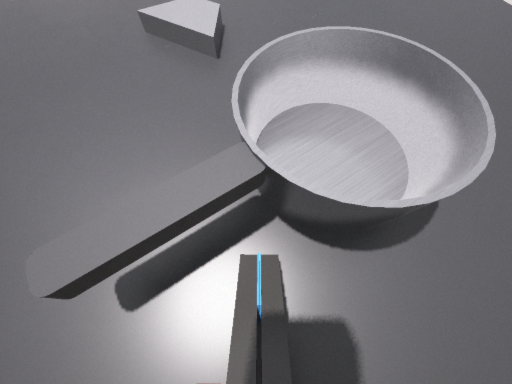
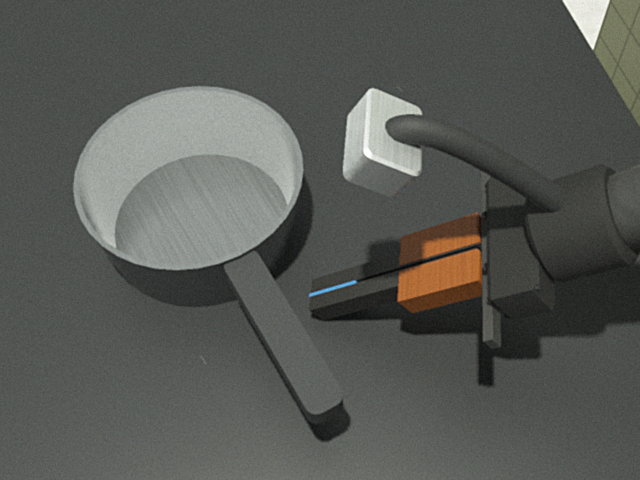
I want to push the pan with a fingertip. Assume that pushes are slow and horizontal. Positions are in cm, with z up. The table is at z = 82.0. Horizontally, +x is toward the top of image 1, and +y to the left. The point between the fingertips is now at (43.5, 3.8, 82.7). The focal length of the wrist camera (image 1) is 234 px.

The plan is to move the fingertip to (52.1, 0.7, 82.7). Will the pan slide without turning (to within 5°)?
No

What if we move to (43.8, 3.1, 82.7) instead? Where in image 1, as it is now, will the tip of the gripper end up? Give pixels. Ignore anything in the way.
(271, 257)

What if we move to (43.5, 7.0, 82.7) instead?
(208, 262)

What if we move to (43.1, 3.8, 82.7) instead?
(259, 269)

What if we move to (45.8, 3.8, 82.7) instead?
(260, 227)
